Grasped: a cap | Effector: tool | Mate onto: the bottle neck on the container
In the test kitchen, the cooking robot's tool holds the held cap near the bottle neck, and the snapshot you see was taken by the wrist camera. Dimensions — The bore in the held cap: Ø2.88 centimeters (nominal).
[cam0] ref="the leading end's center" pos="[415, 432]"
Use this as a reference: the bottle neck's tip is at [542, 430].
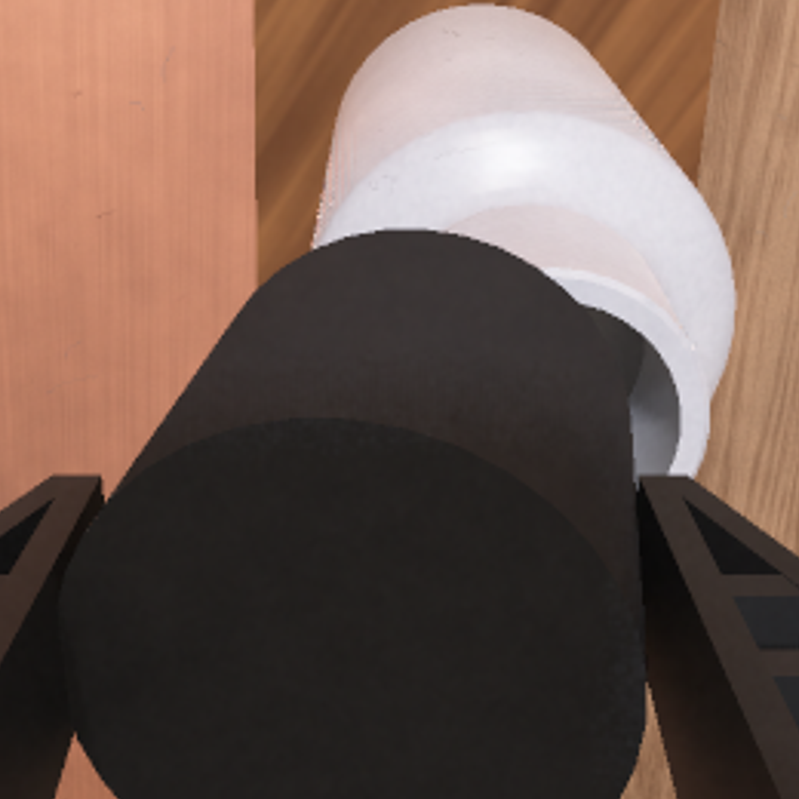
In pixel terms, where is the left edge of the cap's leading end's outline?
[213, 448]
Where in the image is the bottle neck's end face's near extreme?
[524, 278]
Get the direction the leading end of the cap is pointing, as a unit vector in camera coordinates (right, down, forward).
[0.13, -0.39, 0.91]
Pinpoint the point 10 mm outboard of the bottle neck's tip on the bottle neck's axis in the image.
[556, 487]
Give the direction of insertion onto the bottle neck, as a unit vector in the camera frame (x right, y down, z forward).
[0.00, -0.40, 0.92]
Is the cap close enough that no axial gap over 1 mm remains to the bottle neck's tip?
No
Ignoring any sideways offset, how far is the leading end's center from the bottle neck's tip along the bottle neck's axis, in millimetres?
10.5 mm
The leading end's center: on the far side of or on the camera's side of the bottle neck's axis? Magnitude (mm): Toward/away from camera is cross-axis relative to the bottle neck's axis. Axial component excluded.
Camera's side, 6.4 mm
